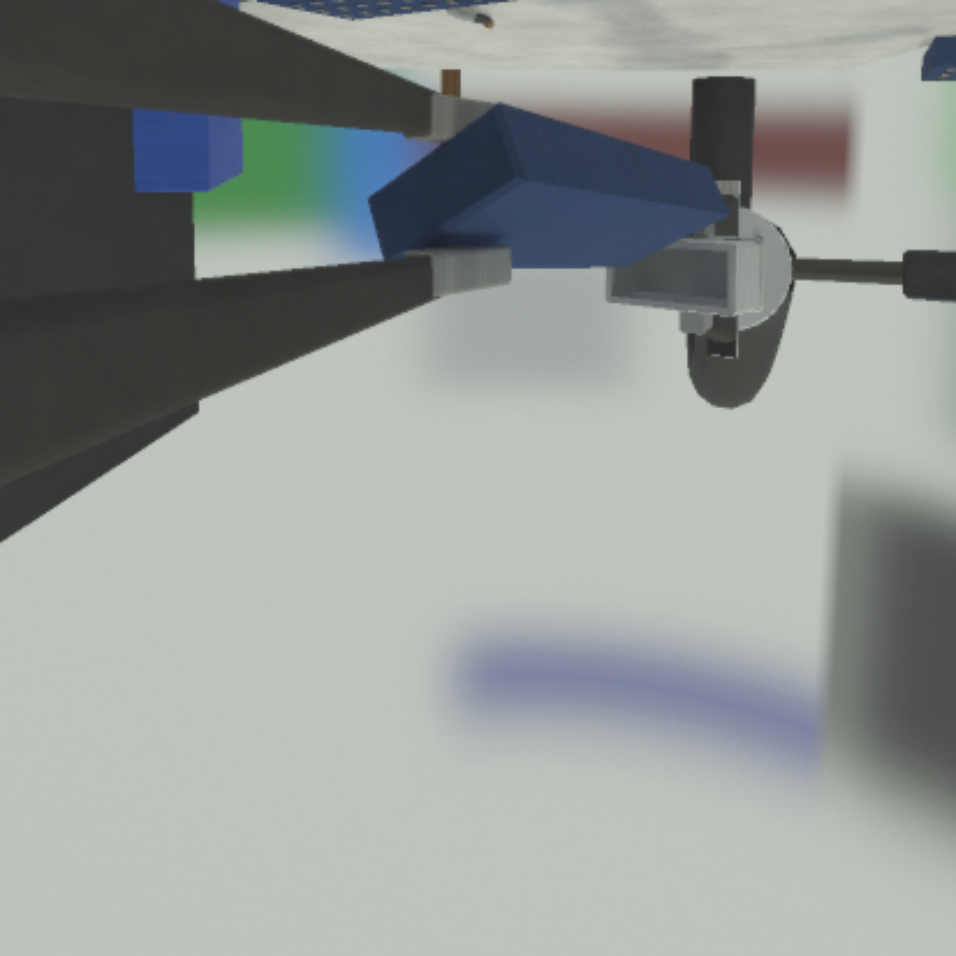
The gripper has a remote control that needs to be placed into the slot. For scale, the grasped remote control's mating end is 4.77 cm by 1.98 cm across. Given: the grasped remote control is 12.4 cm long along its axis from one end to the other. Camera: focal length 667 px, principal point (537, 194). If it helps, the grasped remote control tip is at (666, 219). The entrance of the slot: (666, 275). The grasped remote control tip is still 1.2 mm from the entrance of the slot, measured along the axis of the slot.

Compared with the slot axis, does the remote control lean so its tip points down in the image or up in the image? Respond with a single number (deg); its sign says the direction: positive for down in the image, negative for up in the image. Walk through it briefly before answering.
Tip at (666, 219)
50 mm back along its center line: (599, 210)
If it were straight, that would be at (598, 219)
The difference has a component of 8.4 px up in the image
At about 3.1 px/mm, that's 8.4 / 3.1 = 2.7 mm
Its rear end leans asin(2.7 / 50) = 3° that way, so its tip points down in the image
Final answer: 3

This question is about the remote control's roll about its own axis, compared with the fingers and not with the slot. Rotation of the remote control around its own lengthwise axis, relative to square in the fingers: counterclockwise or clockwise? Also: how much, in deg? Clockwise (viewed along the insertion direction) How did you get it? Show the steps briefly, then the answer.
Across its tip, its midline runs from (658, 199) to (674, 239)
Square in the fingers, that would run from (667, 197) to (665, 241)
So it's rolled about 27° counterclockwise
Final answer: 27° counterclockwise

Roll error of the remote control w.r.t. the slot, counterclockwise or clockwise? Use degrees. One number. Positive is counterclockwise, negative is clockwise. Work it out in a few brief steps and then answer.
Across its tip, its midline runs from (658, 199) to (674, 239)
Matched to the slot, that would run from (667, 197) to (665, 241)
So it's rolled about 27° counterclockwise
Final answer: 27

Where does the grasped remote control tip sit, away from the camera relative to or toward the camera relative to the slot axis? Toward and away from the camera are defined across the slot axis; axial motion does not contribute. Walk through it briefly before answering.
Tip at (666, 219), slot at (666, 275)
Gap along the axis ≈ 1.2 mm
Pushed straight in, it lands at (667, 219)
Its miss has a component of 6.7 px toward the camera
Scale that way ≈ 2.39 px/mm
Offset = 6.7 / 2.39 = 2.8 mm
Final answer: Toward

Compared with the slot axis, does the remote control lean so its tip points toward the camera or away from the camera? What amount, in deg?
1° away

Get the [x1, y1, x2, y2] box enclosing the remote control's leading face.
[611, 172, 727, 262]

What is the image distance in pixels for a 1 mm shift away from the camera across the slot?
2.4

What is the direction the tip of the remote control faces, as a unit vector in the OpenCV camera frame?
[0.59, 0.08, 0.80]
